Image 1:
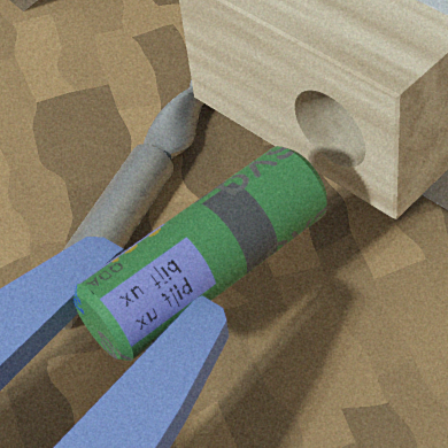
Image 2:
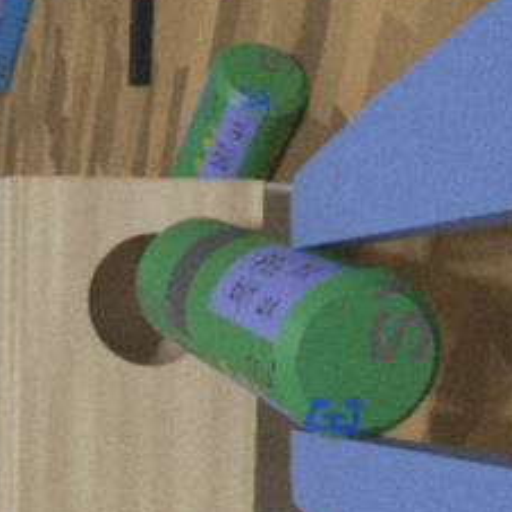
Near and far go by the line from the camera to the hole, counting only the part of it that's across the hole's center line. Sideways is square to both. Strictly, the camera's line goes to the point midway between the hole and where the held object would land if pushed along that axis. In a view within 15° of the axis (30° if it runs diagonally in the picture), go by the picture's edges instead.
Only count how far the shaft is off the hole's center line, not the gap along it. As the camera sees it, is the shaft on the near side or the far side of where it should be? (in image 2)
the far side
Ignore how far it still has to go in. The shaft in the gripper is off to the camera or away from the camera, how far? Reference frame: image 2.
Away from the camera, 1.2 mm.
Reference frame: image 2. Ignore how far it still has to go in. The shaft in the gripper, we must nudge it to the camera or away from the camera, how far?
To the camera, 1.2 mm.
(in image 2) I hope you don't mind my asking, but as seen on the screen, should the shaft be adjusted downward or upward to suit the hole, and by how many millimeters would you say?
Downward, 3.2 mm
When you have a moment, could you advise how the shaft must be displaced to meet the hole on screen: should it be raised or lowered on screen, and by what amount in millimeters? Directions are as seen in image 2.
Lowered, 3.2 mm
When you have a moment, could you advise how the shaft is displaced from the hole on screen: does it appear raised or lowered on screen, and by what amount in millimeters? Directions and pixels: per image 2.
Raised, 3.2 mm
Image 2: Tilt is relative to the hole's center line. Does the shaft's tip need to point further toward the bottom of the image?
Yes
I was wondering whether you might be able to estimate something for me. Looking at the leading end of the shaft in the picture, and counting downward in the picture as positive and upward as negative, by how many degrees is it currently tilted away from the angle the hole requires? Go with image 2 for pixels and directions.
-6°
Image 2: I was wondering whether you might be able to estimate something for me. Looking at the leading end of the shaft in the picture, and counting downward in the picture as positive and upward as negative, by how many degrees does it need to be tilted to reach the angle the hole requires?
+6°
